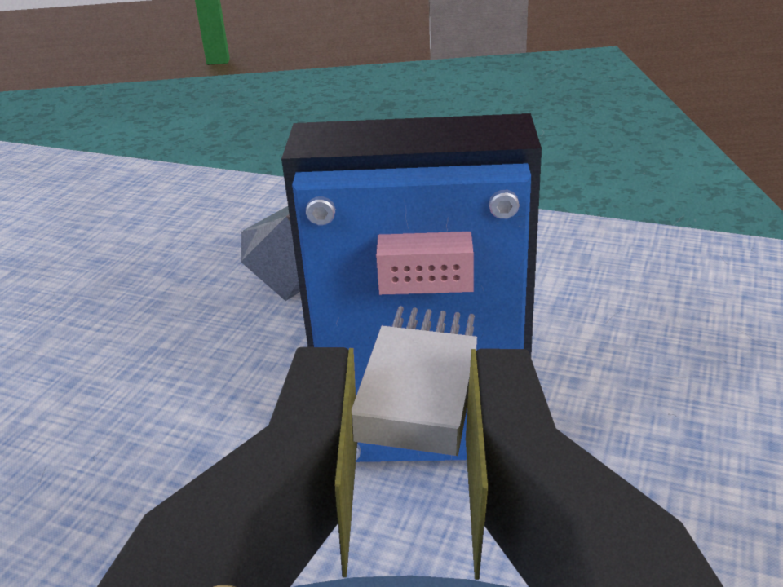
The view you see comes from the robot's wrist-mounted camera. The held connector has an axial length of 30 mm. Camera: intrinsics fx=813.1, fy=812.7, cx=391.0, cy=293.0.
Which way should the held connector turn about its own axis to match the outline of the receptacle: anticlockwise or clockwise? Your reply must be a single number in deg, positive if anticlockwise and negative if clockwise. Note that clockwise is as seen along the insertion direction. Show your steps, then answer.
Across its tip, its midline runs from (400, 314) to (471, 322)
Matched to the receptacle, that would run from (401, 315) to (471, 320)
So it's rolled about 3° clockwise
=> +3
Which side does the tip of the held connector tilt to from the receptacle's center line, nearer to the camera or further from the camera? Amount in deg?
0°
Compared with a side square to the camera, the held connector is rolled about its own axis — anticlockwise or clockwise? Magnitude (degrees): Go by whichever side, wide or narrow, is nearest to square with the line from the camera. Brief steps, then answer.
Across its tip, its midline runs from (400, 314) to (471, 322)
Square to the camera, that would run from (401, 308) to (470, 327)
So it's rolled about 11° anticlockwise
=> 11° anticlockwise
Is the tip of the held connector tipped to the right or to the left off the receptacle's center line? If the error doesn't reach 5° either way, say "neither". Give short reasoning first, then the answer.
Tip at (435, 318)
30 mm back along its center line: (404, 434)
If it were straight, that would be at (439, 435)
The difference has a component of 35.1 px to the left
At about 6.76 px/mm, that's 35.1 / 6.76 = 5.2 mm
Its back end leans asin(5.2 / 30) = 10° that way, so its tip points to the right
=> Right
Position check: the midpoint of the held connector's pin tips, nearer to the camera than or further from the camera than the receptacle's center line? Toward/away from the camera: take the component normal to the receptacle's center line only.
Nearer
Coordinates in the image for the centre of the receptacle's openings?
(425, 273)
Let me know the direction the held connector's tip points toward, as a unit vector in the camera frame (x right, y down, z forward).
[0.20, -0.55, 0.81]
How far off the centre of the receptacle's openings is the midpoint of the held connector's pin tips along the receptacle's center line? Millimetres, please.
23.8 mm
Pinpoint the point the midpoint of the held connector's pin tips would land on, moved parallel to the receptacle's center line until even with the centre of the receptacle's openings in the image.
(433, 250)
